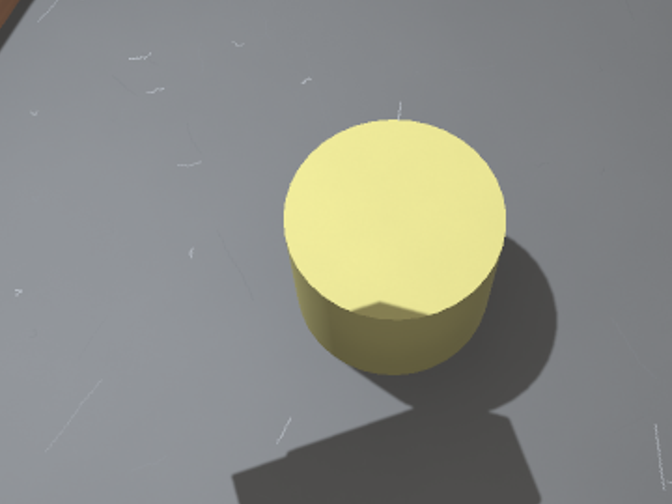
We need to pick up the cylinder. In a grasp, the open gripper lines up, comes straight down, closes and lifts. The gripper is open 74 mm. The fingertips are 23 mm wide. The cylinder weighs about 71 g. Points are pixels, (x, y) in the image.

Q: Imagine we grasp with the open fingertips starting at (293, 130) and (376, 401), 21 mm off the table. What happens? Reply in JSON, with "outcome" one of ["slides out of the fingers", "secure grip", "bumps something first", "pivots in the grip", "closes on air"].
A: {"outcome": "secure grip"}
